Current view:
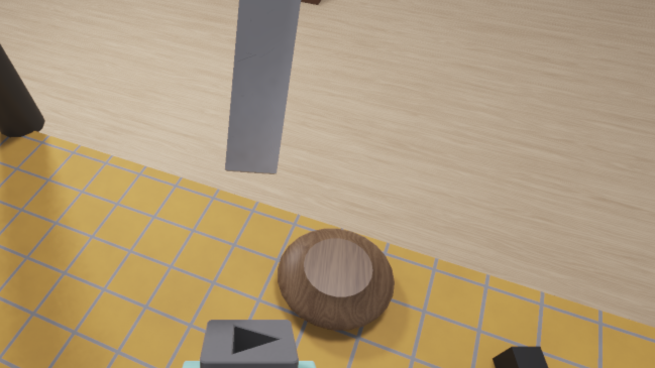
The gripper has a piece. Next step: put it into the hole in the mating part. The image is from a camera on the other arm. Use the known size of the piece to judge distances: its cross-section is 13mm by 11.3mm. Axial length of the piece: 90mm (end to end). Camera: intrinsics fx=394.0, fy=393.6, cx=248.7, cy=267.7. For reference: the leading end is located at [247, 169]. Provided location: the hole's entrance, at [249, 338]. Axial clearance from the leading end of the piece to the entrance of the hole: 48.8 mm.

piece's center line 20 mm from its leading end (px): [257, 83]
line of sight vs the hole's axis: 59°
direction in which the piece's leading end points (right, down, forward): [-0.11, 0.90, 0.43]
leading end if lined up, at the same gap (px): [249, 169]
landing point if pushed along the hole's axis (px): [248, 337]
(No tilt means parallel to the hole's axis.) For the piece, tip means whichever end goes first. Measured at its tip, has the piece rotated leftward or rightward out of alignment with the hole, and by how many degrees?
Leftward, 6°
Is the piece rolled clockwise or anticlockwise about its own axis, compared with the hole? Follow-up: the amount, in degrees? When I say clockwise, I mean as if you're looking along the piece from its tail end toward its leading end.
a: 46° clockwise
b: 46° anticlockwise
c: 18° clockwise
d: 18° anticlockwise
c
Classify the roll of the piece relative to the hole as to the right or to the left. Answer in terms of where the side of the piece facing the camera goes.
left
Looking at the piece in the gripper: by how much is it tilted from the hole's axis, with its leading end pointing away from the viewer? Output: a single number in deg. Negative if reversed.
5
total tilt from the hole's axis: 8°
